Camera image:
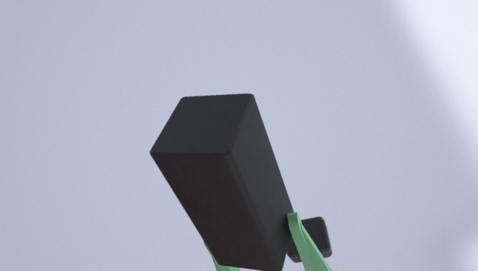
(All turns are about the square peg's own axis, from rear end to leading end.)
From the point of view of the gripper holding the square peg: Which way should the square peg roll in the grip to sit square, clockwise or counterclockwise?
Clockwise
